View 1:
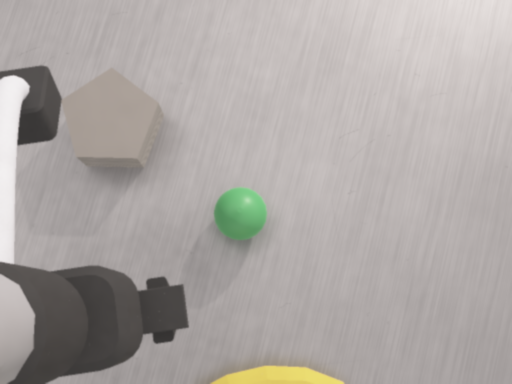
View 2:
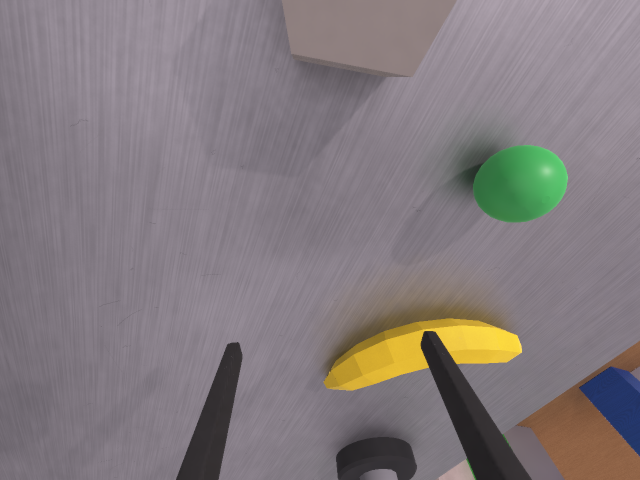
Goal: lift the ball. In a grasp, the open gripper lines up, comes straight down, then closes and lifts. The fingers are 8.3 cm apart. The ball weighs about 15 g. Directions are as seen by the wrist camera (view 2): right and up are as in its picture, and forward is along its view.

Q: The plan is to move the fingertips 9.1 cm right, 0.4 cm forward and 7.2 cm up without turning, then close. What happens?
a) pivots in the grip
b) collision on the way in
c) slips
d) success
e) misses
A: d
